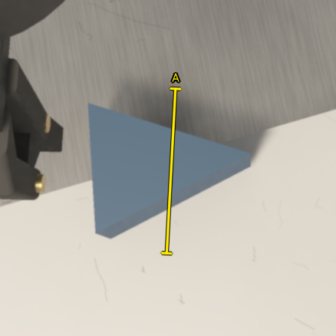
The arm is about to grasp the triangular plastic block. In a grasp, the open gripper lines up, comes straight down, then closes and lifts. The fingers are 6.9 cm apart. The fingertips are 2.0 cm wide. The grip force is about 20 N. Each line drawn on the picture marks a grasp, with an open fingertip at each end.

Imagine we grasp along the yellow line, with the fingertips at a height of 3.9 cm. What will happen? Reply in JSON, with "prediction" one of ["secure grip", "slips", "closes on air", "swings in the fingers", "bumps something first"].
{"prediction": "secure grip"}
